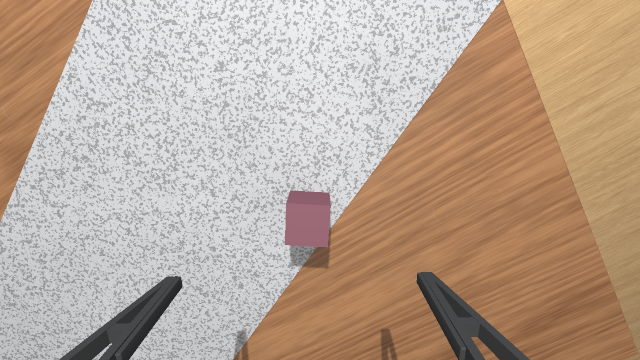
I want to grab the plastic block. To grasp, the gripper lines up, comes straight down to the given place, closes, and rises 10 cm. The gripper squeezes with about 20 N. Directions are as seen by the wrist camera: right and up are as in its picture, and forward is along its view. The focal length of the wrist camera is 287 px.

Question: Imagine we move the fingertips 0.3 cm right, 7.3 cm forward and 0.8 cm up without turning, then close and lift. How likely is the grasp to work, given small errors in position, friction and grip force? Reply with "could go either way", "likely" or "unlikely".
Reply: likely
